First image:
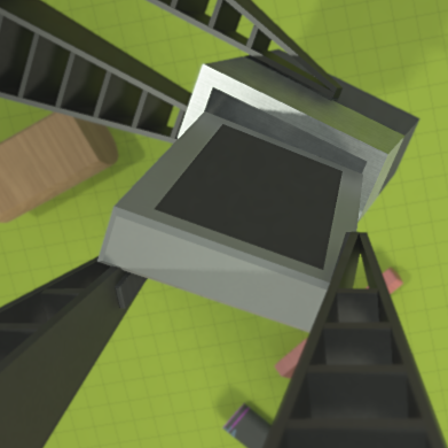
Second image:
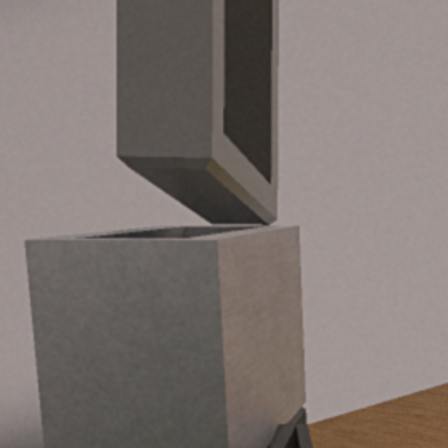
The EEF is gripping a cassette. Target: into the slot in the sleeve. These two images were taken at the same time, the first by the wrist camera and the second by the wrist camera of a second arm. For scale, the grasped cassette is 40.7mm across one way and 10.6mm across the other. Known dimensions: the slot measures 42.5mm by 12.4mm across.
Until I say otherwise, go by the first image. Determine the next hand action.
Swing the cassette's rear end 10° left and 5° up in the image, pivoting on its leading end. Shift the cassette 3.1 mm up in the image. Then push it straight in.
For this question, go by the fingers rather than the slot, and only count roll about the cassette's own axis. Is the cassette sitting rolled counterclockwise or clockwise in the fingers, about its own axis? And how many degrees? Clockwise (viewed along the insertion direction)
24° clockwise
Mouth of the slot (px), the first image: (282, 146)
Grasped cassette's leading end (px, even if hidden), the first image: (279, 161)
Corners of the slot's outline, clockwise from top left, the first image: (212, 86), (367, 161), (348, 203), (196, 131)
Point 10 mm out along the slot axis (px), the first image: (269, 153)
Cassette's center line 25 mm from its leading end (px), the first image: (264, 194)
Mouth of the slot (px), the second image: (186, 231)
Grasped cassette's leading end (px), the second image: (208, 200)
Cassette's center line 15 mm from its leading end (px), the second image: (209, 83)
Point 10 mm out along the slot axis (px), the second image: (181, 151)
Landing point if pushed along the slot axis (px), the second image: (210, 230)
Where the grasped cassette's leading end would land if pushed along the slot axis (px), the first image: (284, 158)
